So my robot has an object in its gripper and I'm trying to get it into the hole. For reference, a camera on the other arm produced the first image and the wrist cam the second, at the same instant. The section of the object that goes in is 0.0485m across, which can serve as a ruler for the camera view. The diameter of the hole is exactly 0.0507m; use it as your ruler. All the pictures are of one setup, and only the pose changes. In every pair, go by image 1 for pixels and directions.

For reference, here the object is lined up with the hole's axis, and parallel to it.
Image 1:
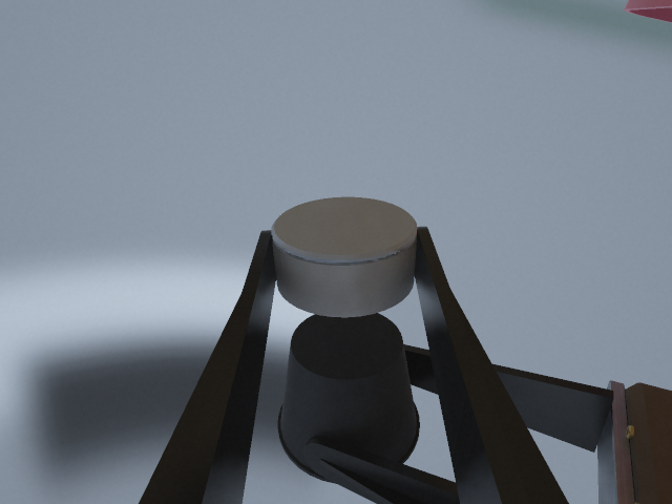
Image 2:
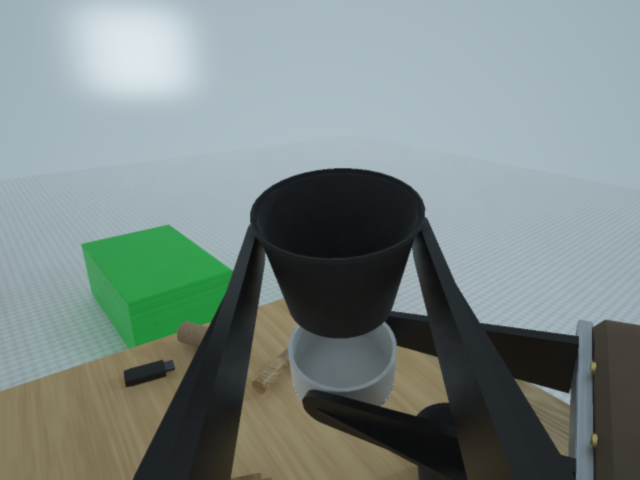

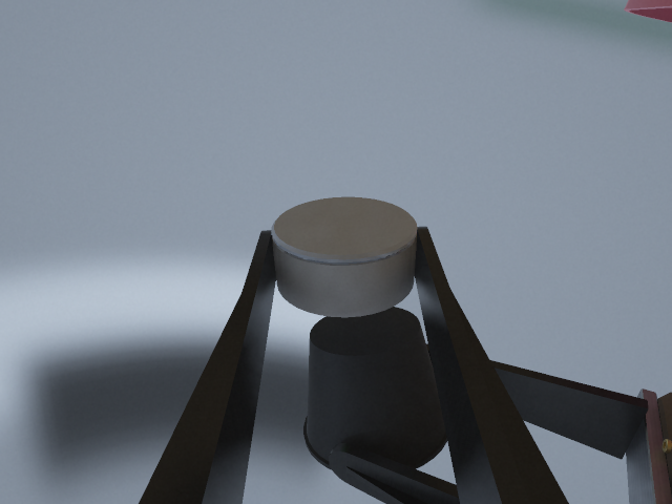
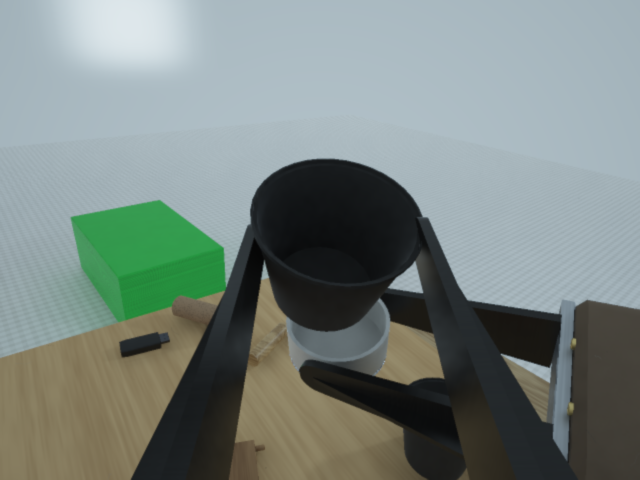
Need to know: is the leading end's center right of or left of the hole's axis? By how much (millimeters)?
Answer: Right, 7.8 mm

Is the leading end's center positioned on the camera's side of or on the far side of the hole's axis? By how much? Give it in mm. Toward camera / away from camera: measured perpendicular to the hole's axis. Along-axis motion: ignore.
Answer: Far side, 4.4 mm

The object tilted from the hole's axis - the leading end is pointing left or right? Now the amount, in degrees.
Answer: Left, 6°
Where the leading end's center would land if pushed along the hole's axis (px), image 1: (364, 271)

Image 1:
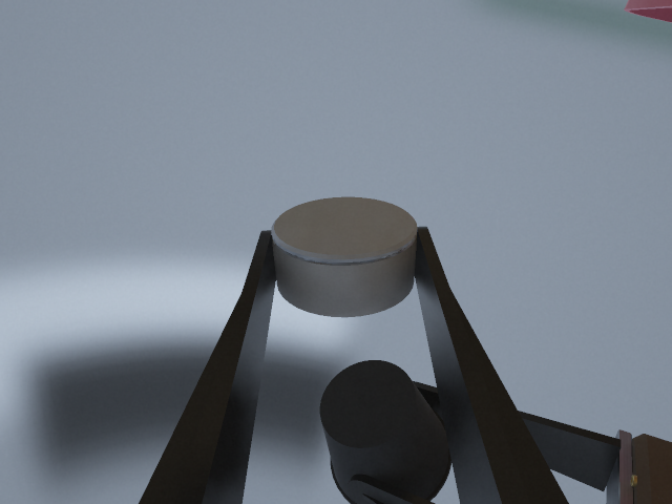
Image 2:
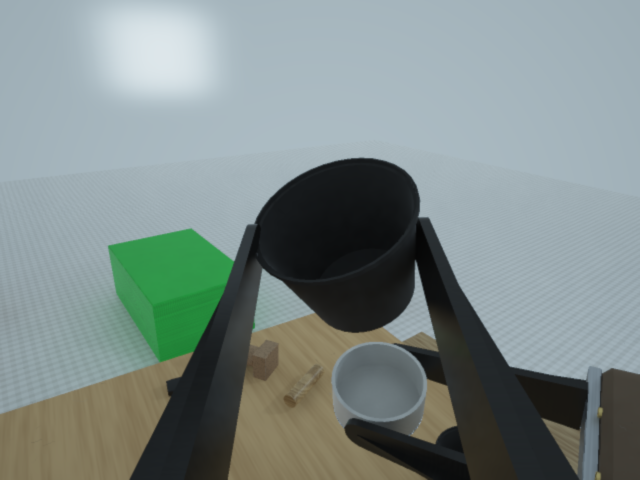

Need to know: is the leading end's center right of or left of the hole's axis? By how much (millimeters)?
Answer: Right, 8.9 mm

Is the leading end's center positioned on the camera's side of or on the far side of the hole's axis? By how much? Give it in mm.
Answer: Far side, 6.2 mm

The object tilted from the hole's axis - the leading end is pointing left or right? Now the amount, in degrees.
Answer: Left, 15°
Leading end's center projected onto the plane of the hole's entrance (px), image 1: (367, 268)
